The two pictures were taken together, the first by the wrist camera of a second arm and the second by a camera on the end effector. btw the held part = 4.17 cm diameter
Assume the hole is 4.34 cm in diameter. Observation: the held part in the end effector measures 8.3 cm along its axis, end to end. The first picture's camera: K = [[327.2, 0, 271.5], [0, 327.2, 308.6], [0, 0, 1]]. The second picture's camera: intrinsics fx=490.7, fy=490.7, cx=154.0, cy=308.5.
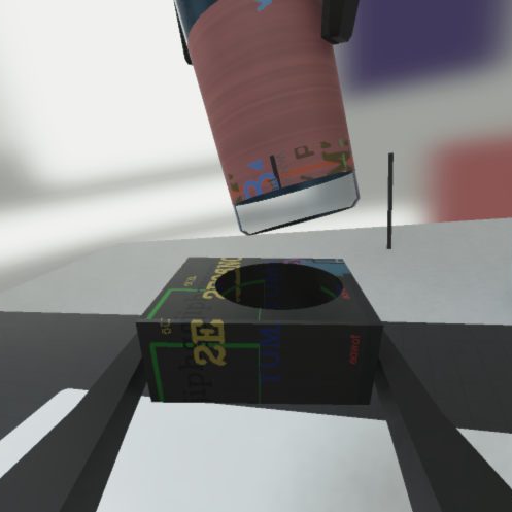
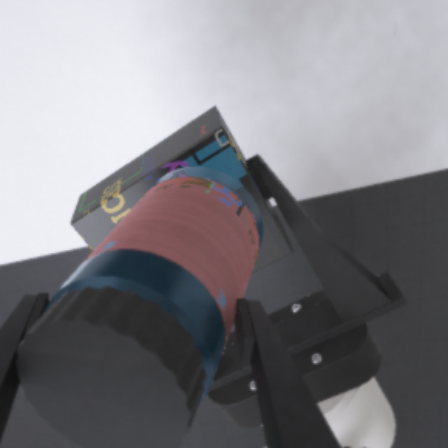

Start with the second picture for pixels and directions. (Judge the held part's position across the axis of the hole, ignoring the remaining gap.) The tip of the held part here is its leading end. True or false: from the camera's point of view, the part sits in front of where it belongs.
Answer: True

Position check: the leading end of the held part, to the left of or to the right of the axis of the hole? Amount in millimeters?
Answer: right, 2.3 mm

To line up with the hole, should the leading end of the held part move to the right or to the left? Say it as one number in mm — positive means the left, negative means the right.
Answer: 2.3

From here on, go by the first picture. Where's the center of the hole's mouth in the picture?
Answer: [278, 282]

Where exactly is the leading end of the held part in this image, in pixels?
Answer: [299, 220]

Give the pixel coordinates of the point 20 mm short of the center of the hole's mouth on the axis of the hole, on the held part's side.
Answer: [279, 223]

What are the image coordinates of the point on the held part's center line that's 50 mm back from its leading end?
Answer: [261, 56]

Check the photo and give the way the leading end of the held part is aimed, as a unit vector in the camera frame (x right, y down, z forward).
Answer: [0.26, 0.93, 0.26]

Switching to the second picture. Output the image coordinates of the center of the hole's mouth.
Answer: [195, 232]

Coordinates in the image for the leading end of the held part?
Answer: [201, 225]

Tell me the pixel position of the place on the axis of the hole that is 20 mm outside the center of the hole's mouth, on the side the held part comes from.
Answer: [198, 258]

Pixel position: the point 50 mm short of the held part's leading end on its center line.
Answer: [151, 309]

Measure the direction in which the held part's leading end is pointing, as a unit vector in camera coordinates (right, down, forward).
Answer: [0.33, -0.56, 0.76]

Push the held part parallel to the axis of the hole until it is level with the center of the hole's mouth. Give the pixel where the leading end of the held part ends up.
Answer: [198, 202]

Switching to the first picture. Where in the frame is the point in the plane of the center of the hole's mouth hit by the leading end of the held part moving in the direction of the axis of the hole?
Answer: [297, 272]
